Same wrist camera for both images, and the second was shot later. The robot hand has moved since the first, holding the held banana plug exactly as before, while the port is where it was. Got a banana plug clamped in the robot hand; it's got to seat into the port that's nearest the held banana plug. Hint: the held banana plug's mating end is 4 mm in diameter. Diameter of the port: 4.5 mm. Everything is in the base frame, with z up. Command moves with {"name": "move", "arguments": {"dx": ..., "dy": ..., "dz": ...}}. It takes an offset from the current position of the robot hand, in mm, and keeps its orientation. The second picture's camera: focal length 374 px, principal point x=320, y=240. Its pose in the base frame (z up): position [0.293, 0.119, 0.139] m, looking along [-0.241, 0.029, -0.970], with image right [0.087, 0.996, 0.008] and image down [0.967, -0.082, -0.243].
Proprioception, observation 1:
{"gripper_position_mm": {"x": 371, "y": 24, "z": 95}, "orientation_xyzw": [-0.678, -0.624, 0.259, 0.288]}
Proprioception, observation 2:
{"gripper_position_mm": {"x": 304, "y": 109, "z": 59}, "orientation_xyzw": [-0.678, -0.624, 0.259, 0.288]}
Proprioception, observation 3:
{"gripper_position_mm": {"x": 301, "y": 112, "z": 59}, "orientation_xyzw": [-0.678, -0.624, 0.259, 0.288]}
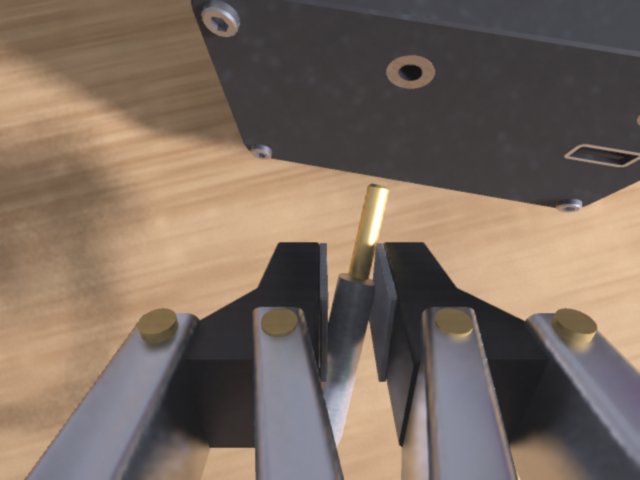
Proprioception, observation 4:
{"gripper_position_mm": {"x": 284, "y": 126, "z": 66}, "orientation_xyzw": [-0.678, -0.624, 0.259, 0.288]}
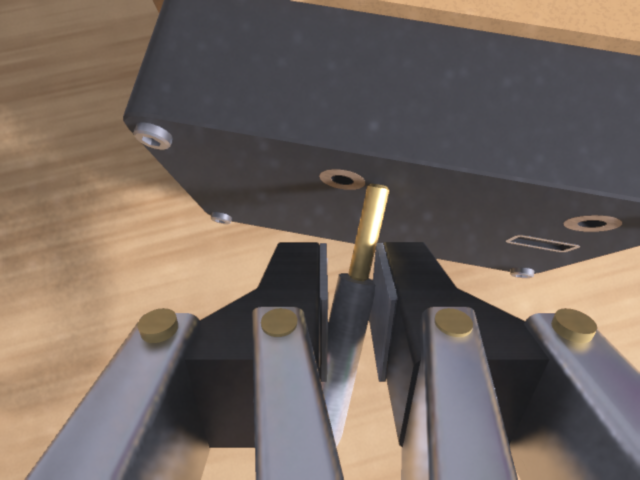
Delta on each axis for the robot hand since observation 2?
{"x": -20, "y": 17, "z": 7}
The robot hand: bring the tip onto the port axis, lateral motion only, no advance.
{"name": "move", "arguments": {"dx": -2, "dy": -7, "dz": -2}}
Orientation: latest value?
[-0.678, -0.624, 0.259, 0.288]
